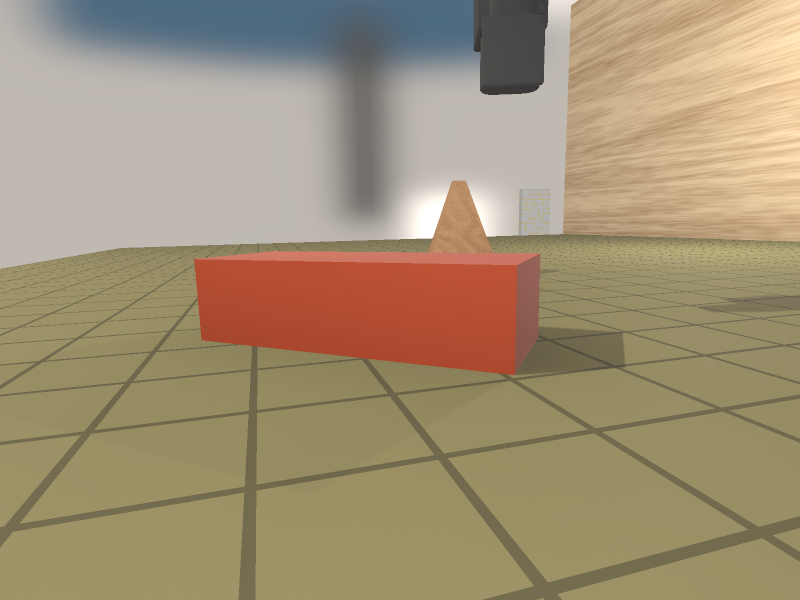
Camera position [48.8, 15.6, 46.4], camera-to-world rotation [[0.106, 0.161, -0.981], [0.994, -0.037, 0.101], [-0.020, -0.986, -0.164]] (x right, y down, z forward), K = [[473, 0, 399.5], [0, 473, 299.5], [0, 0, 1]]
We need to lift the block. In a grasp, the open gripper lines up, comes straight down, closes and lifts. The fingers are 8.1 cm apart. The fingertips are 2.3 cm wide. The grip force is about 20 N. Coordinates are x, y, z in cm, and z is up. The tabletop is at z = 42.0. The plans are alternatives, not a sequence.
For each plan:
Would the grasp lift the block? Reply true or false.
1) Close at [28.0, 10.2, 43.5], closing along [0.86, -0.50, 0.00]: true
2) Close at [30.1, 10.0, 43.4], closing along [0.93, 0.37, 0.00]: false
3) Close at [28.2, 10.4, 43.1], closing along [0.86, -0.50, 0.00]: true
